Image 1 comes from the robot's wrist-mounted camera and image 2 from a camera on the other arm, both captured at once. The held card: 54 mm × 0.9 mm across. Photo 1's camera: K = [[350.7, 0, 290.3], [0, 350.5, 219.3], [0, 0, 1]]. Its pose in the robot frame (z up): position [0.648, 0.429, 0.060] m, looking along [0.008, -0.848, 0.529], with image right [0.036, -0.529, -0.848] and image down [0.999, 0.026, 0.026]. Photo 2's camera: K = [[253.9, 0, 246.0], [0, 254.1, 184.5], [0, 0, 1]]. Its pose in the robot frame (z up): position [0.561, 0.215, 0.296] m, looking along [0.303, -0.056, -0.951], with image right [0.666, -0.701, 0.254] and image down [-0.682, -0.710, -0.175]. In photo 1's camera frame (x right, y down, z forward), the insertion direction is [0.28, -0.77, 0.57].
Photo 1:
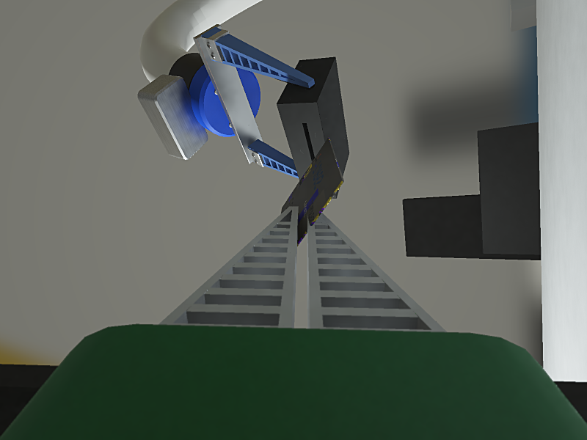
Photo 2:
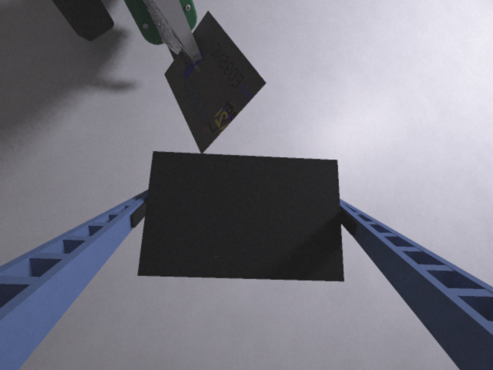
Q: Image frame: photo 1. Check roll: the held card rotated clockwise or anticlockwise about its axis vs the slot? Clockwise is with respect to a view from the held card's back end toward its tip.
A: Clockwise
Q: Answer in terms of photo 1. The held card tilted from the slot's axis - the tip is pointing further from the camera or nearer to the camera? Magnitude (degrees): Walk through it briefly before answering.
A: If it were straight, the held card would be seen about 47° from end-on
It's seen about 16° from end-on
Its back end leans 47 - 16 = 31° nearer to the camera, so its tip points further from the camera
So: Further, 31 deg
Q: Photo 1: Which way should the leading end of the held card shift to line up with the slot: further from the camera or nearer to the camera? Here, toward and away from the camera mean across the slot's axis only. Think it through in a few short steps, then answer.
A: Photo 1: tip at (304, 174), slot at (312, 157)
Photo 2: tip at (231, 121), slot at (245, 165)
Let g be the gap along the axis, d the offset away from photo 1's camera, and s the offset to the right in photo 1
s ≈ -1.0 mm
In photo 1 it looks 11.7 mm out along the axis: 0.7 g + 0.72 d = 11.7
In photo 2 it looks -8.7 mm across the axis (right is positive): 0.91 d + 0.41 s = -8.7
Solving: g = 26.1 mm, d = -9.1 mm
So: Further
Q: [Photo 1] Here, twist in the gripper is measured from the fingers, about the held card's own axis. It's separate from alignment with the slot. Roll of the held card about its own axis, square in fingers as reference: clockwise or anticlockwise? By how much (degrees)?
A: Clockwise, 32 deg
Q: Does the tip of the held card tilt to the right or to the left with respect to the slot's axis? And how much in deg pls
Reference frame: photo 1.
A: Left, 6 deg
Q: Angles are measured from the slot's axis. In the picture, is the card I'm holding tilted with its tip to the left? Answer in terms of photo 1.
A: Yes
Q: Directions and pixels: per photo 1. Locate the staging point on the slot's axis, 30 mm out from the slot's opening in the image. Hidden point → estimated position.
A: (301, 188)
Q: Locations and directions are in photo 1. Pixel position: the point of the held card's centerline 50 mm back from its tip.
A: (304, 203)
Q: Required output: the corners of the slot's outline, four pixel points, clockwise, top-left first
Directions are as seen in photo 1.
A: (302, 123), (306, 123), (321, 185), (317, 185)
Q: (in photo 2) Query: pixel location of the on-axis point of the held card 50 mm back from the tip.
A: (201, 71)
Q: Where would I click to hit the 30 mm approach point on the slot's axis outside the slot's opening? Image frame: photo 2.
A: (247, 112)
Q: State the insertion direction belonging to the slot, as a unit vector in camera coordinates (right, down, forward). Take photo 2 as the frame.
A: [-0.03, 0.97, -0.23]
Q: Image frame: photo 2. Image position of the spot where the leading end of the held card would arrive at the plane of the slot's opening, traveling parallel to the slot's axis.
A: (229, 166)
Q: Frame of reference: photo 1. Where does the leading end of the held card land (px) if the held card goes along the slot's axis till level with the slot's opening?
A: (314, 147)
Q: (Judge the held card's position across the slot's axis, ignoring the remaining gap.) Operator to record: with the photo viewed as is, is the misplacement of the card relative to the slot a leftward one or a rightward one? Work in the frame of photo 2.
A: Leftward
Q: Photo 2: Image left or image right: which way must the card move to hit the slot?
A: Image right
